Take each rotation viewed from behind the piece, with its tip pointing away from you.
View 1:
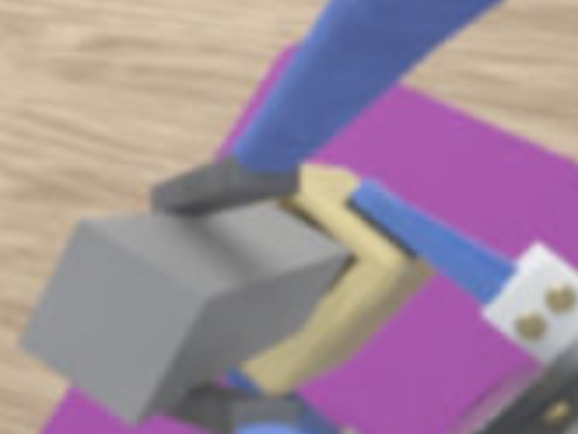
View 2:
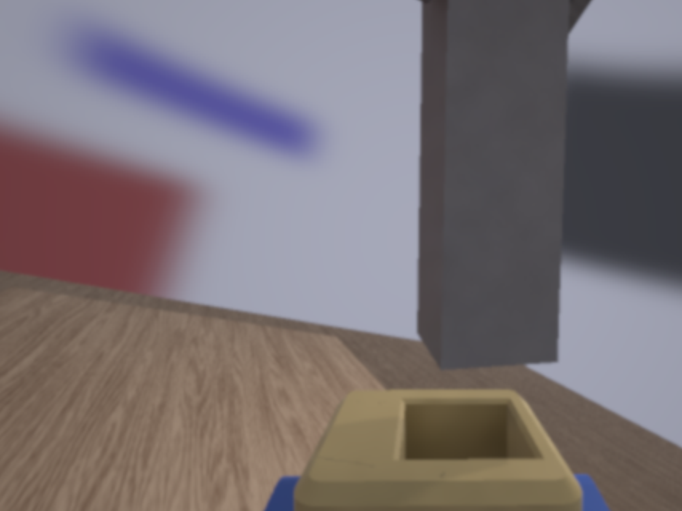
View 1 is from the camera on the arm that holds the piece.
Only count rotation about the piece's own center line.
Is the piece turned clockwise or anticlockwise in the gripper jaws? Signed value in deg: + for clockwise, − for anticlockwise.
31

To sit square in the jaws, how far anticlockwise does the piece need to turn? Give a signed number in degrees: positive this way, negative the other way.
31
